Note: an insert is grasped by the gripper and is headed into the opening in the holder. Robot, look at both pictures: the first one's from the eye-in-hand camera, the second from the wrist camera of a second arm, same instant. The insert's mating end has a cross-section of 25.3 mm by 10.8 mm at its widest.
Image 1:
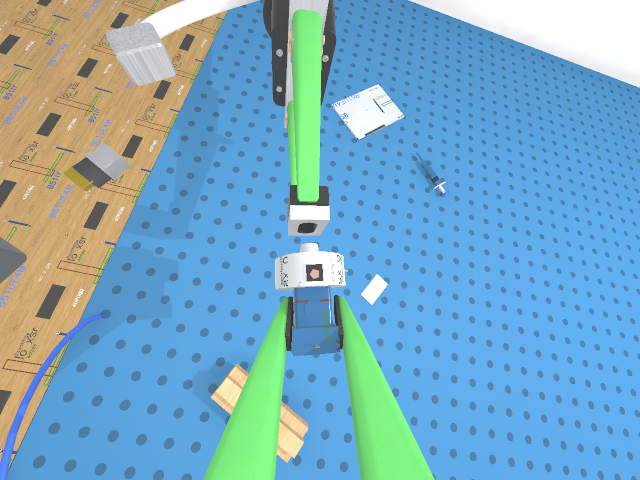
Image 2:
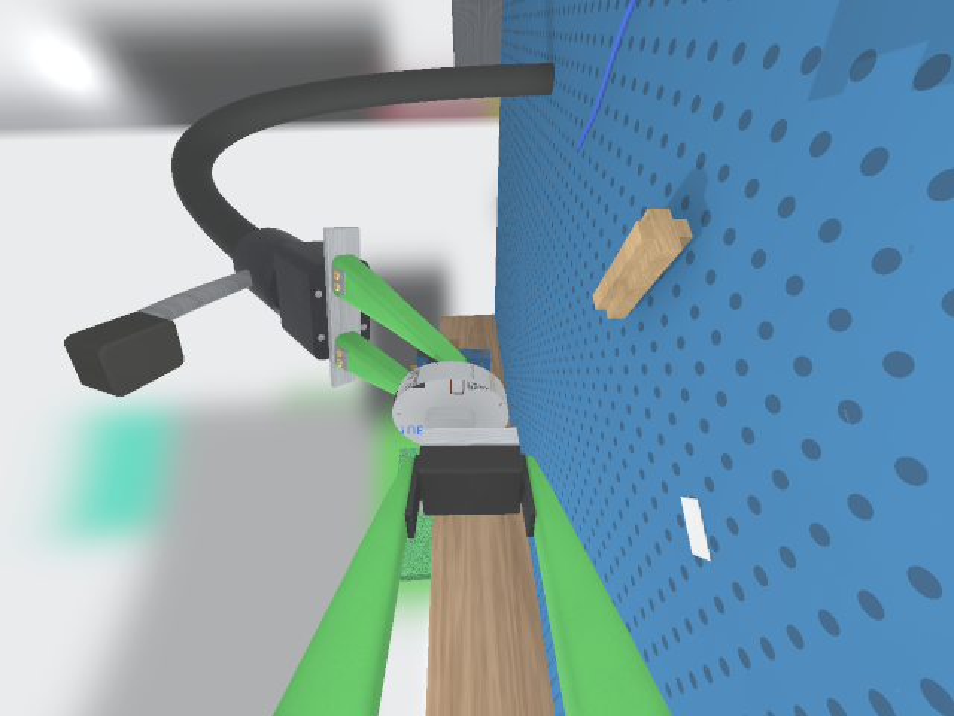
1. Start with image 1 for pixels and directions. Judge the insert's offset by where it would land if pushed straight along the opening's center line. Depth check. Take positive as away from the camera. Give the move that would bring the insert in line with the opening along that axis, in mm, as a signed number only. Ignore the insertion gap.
+10

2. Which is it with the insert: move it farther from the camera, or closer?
Move it farther from the camera, 10 mm.

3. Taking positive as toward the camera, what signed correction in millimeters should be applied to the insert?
-10 mm
